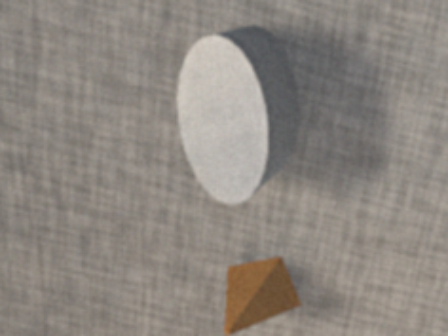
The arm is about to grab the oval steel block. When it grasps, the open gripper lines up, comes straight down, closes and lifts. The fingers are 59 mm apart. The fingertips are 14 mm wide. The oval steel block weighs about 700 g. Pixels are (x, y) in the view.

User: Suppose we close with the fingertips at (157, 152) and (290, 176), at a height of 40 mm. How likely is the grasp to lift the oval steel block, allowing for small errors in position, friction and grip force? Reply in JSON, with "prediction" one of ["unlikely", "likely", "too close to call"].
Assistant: {"prediction": "too close to call"}
